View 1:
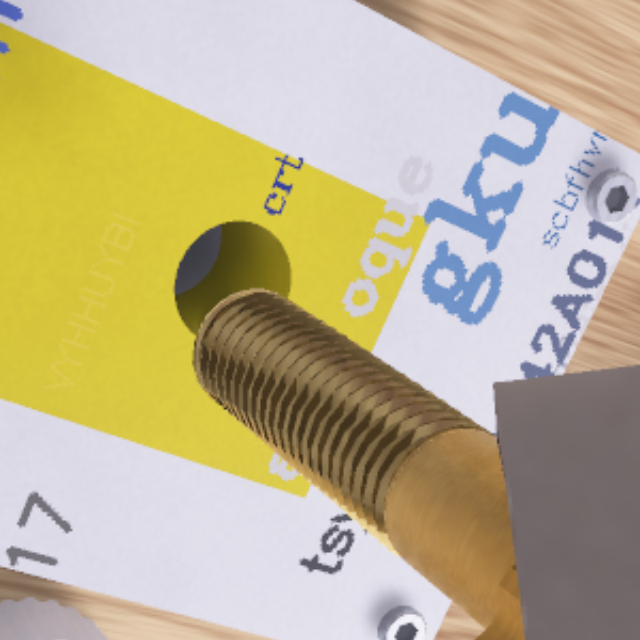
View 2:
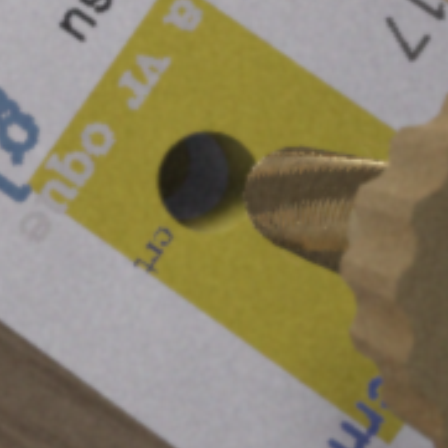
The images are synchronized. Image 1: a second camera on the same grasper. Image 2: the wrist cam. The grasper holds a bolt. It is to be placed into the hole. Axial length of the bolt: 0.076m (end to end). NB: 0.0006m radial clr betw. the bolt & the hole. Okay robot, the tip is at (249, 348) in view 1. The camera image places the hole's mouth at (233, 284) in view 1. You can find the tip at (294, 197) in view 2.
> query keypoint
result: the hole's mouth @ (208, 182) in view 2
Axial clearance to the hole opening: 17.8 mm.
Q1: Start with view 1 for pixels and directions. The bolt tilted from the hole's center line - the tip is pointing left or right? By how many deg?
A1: 0 degrees

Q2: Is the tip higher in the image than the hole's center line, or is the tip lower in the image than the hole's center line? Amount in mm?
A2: lower, 0.4 mm

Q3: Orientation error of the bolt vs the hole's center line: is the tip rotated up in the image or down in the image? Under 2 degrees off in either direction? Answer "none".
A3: none
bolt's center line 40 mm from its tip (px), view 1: (459, 506)
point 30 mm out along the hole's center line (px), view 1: (364, 374)
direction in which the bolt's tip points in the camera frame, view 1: [-0.43, -0.45, 0.78]
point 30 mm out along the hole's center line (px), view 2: (268, 202)
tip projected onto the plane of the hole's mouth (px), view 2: (256, 185)
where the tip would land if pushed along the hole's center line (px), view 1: (179, 296)

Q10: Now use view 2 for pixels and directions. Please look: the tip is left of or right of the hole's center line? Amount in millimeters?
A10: right, 6.0 mm

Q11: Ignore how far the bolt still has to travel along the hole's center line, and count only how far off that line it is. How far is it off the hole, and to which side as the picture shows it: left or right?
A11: 6.0 mm to the right

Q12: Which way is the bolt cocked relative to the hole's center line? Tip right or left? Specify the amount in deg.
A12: 0 degrees
